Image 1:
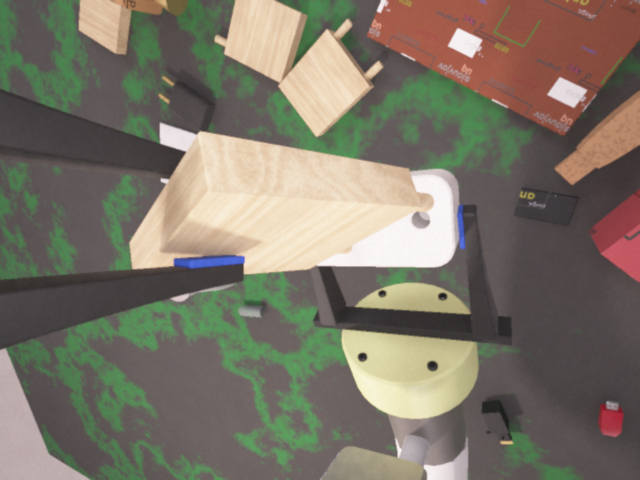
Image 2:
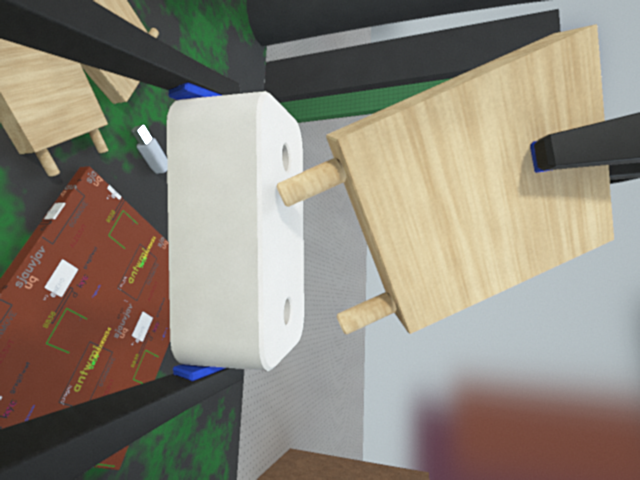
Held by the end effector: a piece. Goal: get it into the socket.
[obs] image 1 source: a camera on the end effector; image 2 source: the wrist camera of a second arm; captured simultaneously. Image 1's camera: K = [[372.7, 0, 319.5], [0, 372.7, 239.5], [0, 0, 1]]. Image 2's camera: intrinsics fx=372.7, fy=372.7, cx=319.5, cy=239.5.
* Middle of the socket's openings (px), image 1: x=368, y=222
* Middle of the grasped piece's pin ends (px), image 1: x=383, y=226
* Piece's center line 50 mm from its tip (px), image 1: x=264, y=224
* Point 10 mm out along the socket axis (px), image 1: x=360, y=228
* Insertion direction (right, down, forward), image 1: [0.42, -0.26, 0.87]
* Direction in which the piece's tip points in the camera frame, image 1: [0.77, -0.01, 0.64]
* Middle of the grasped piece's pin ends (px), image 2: x=312, y=265
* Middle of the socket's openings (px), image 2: x=287, y=235
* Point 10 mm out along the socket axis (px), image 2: x=325, y=234
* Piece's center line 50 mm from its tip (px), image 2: x=490, y=185
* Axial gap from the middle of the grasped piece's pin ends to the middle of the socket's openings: 7 mm
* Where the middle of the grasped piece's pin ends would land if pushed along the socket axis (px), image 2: x=287, y=265
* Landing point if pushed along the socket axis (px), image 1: x=388, y=222

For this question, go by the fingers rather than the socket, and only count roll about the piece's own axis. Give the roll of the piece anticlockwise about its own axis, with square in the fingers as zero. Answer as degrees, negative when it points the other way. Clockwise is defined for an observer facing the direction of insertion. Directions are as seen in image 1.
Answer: 24

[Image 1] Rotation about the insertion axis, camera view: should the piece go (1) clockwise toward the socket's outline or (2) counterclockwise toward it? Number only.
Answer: 1

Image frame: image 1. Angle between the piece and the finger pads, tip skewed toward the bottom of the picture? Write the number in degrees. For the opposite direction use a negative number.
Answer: 0

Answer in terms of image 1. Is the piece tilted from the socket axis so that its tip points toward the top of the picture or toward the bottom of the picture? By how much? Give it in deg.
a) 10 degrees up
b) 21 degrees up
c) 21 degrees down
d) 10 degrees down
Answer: d

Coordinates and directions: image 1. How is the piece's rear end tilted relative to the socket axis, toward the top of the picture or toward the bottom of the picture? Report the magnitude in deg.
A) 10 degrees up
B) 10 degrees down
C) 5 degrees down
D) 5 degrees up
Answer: A

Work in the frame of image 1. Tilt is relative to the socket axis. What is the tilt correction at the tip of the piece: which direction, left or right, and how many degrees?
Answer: Left, 26°

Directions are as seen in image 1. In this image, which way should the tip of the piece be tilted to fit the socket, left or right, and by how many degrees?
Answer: Left, 26 degrees

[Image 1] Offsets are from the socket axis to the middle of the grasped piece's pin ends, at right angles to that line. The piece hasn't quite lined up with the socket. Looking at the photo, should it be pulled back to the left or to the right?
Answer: It should be pulled back to the left.

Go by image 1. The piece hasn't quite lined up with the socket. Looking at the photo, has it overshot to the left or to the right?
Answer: It has overshot to the right.

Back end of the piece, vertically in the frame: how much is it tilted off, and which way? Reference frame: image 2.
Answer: 25°, up

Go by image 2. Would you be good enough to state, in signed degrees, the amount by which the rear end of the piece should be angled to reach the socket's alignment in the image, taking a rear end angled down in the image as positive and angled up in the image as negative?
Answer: +25°
